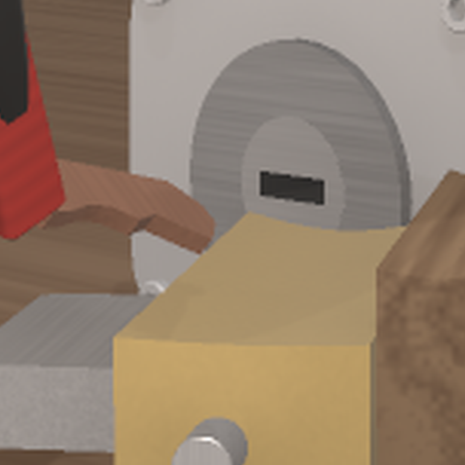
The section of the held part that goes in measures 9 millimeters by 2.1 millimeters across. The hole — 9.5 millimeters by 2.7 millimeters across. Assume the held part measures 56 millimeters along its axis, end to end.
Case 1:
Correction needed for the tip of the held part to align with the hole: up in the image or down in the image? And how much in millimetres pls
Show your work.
Tip at (203, 222), hole at (291, 187)
Gap along the axis ≈ 12.3 mm
Pushed straight in, it lands at (286, 207)
Its miss has a component of 18.0 px down in the image
Scale that way ≈ 9.69 px/mm
Offset = 18.0 / 9.69 = 1.9 mm
Answer: Up, 1.9 mm
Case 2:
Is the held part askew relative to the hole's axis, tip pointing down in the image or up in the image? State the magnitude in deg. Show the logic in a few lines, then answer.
Tip at (203, 222)
20 mm back along its center line: (72, 197)
If it were straight, that would be at (56, 248)
The difference has a component of 46.9 px up in the image
At about 10.46 px/mm, that's 46.9 / 10.46 = 4.5 mm
Its rear end leans asin(4.5 / 20) = 13° that way, so its tip points down in the image
Answer: Down, 13°
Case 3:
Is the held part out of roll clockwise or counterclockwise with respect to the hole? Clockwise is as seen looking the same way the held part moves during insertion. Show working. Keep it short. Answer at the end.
Across its tip, its midline runs from (197, 229) to (209, 214)
Matched to the hole, that would run from (201, 232) to (205, 211)
So it's rolled about 36° clockwise
Answer: Clockwise
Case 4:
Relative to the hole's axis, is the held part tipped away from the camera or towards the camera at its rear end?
Towards
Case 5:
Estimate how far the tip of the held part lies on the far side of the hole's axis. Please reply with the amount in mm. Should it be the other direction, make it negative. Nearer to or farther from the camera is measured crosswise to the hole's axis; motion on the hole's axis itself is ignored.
+1.2
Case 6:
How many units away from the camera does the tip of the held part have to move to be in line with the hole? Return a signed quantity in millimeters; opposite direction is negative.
-1.2
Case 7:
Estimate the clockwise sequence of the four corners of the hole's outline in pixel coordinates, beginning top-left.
(259, 170), (324, 179), (324, 205), (259, 195)
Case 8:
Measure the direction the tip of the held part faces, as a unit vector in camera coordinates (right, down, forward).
[0.62, 0.27, 0.74]
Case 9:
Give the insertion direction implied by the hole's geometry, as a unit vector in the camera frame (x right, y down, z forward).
[0.70, 0.01, 0.72]
